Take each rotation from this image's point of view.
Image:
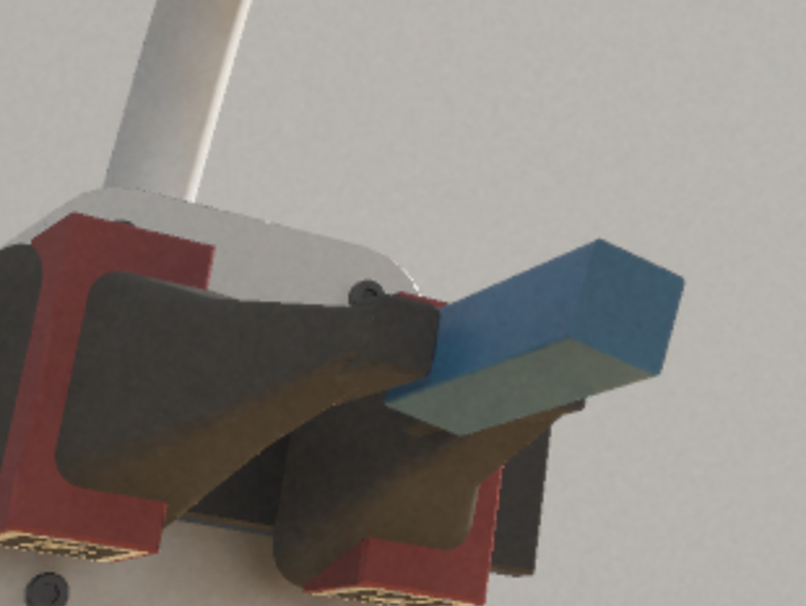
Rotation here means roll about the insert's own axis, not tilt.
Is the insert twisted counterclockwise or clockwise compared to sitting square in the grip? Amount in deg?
Clockwise, 10 degrees
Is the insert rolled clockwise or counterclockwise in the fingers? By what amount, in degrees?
Clockwise, 10 degrees
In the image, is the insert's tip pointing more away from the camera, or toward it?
Toward
